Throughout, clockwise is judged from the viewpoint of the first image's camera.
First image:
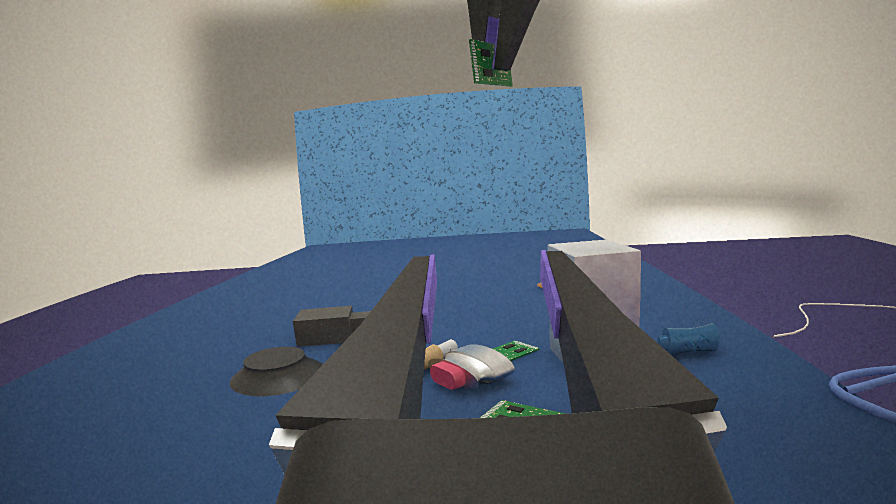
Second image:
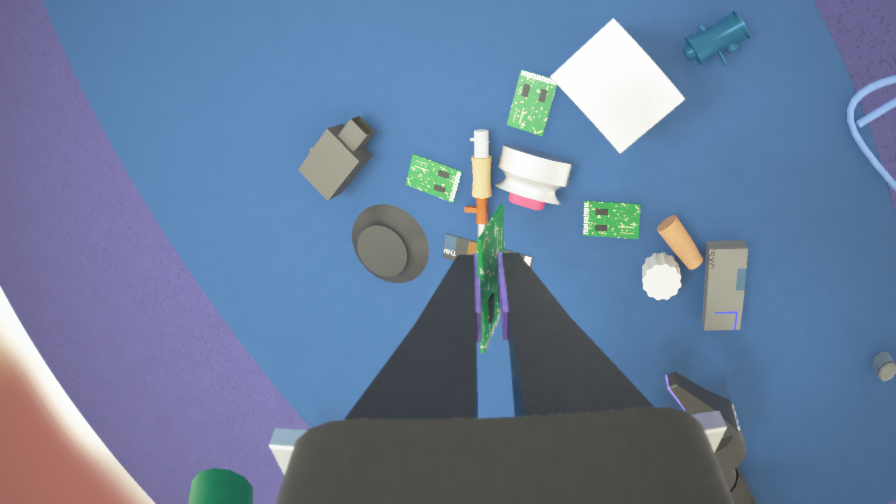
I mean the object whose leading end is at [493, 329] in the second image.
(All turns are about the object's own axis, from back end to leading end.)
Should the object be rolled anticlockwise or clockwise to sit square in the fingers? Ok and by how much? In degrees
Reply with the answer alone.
17.5° clockwise
